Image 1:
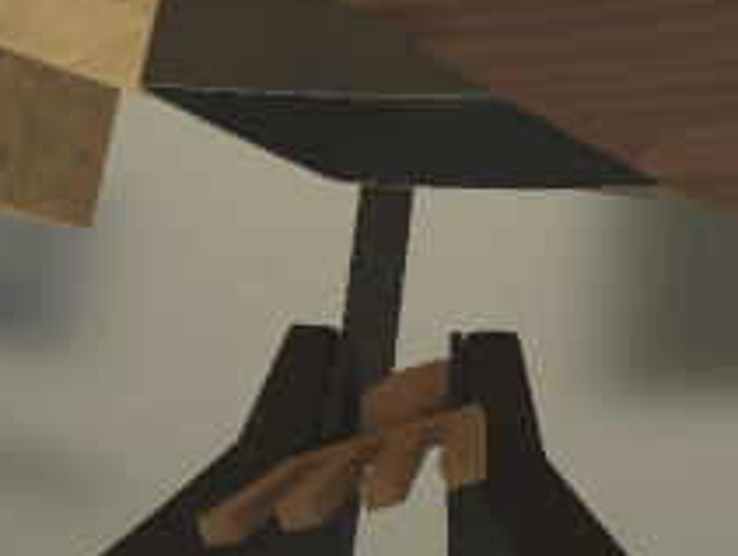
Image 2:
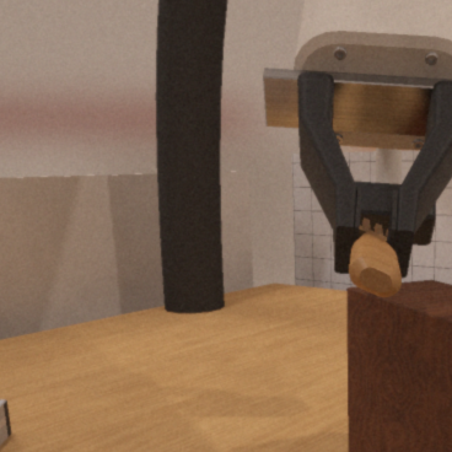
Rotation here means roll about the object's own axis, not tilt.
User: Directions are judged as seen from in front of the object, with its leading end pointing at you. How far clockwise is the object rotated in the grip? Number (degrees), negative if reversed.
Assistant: 19.9
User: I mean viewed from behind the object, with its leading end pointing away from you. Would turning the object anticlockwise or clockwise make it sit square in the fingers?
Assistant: clockwise
